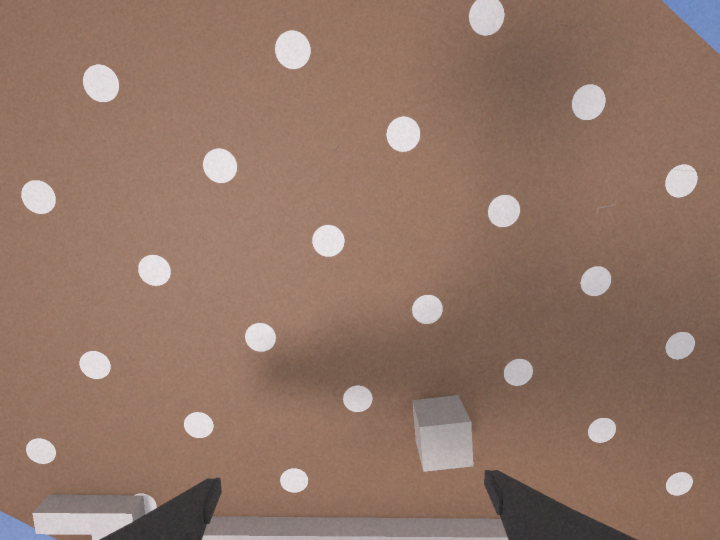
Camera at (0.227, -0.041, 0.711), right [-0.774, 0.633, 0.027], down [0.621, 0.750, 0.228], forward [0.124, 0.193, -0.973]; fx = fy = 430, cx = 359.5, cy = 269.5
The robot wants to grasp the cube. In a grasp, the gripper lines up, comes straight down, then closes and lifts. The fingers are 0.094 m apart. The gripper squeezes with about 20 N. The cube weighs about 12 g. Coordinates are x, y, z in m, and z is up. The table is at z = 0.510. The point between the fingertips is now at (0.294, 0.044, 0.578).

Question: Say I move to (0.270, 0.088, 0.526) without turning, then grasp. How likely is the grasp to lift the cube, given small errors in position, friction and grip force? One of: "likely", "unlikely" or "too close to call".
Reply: likely

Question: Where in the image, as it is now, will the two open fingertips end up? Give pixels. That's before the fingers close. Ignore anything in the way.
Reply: (351, 438) and (542, 433)

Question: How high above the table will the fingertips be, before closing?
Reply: 0.016 m
